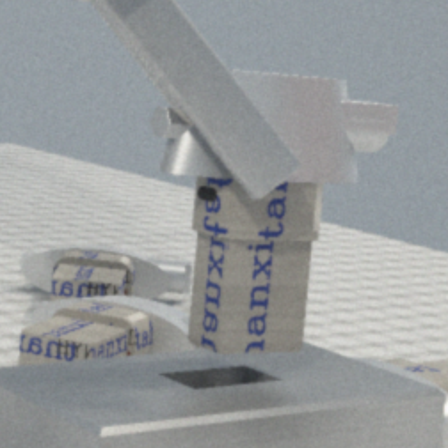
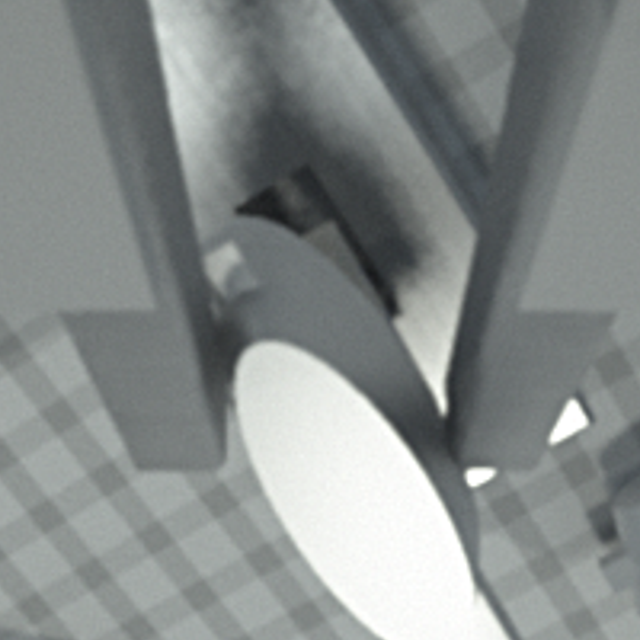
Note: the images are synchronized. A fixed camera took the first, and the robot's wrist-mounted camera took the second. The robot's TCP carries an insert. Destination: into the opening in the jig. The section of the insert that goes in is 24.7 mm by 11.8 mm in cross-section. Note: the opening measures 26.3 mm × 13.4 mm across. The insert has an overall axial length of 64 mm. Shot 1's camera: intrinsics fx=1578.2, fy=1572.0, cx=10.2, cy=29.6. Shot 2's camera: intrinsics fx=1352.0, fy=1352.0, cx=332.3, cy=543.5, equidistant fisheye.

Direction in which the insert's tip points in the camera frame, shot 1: [-0.09, 1.00, 0.00]
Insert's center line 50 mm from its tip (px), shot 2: (354, 453)
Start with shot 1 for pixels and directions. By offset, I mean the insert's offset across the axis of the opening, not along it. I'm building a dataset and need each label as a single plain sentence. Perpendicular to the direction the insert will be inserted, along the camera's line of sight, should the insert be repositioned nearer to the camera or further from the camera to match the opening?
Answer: It should be repositioned nearer to the camera.
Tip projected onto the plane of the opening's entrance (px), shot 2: (338, 291)
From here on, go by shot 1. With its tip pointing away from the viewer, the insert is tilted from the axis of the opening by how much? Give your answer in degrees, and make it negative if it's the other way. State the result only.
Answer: -2.8
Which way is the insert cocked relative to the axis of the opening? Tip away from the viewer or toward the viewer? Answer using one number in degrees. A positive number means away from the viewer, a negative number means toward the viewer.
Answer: -2.8
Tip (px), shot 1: (244, 347)
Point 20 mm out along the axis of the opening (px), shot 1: (227, 291)
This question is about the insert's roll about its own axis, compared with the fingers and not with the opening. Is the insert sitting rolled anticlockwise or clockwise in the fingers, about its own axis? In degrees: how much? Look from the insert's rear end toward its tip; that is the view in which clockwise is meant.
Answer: Anticlockwise, 29.8°
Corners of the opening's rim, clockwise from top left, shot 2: (232, 208), (308, 162), (399, 304), (325, 346)
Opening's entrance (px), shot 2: (317, 256)
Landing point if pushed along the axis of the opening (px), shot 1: (242, 375)
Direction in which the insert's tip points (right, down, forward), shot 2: [-0.03, -0.50, 0.86]
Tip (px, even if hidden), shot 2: (338, 305)
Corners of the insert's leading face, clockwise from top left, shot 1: (189, 343), (268, 341), (299, 352), (219, 354)
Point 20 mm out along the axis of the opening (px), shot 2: (314, 298)
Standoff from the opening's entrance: 6.5 mm
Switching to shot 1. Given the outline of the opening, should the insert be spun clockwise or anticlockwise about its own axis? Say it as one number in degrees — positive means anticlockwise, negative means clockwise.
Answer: 2.2
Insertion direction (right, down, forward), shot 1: [-0.08, 1.00, 0.04]
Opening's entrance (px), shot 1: (220, 377)
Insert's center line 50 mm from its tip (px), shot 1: (264, 134)
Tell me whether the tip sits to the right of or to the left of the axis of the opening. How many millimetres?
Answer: Right, 4.9 mm
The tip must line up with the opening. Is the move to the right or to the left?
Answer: Left
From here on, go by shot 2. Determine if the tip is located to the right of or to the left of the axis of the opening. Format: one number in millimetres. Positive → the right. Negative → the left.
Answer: 3.5
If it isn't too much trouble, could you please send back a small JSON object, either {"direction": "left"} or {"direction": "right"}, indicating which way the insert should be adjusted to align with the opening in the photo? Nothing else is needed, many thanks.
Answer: {"direction": "left"}
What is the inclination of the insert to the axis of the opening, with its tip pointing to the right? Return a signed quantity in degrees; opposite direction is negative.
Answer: -2.7
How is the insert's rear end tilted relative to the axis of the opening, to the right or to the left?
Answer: Right
